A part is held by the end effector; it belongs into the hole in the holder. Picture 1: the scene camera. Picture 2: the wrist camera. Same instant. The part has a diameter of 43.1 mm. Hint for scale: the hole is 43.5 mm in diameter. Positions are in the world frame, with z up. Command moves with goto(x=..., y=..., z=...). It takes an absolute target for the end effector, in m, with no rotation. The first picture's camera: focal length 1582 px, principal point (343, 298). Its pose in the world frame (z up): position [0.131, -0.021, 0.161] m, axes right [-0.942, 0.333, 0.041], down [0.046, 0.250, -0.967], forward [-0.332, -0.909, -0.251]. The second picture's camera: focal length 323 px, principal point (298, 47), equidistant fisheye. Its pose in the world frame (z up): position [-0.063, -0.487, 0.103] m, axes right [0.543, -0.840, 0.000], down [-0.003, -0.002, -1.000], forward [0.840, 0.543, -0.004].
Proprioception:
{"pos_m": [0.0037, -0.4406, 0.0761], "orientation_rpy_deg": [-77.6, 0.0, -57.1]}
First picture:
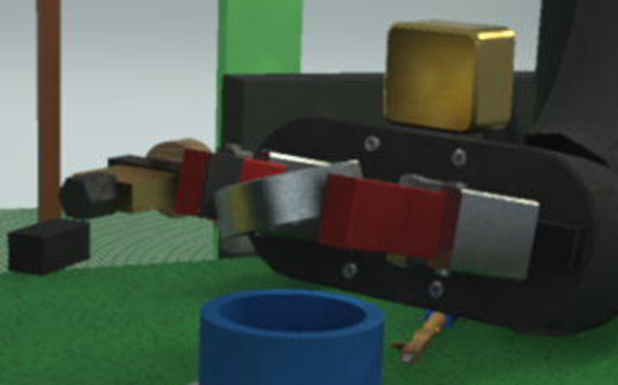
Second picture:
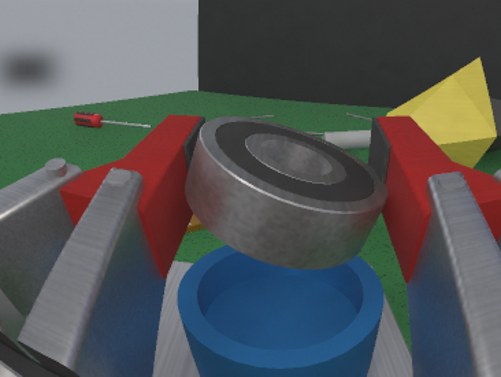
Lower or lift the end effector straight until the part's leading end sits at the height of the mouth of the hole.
goto(x=0.0037, y=-0.4406, z=0.0494)
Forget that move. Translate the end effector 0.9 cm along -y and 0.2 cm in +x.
goto(x=0.0057, y=-0.4496, z=0.0761)
